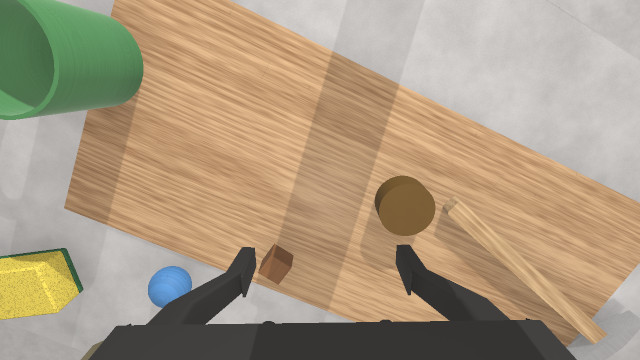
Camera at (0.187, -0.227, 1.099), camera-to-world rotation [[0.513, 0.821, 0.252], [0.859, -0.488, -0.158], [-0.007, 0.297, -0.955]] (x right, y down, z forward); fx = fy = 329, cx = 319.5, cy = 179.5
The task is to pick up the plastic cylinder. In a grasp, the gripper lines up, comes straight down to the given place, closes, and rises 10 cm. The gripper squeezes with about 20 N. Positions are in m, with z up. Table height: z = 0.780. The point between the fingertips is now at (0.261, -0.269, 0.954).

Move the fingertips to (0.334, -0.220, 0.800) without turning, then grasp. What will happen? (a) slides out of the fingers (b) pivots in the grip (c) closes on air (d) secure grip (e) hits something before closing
d

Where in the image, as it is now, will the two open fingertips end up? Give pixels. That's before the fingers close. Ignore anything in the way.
(370, 209) and (442, 208)

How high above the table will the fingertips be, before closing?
0.020 m

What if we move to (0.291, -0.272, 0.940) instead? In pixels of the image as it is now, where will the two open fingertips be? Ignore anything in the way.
(286, 287) and (410, 286)

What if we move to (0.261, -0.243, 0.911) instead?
(304, 201) and (419, 199)
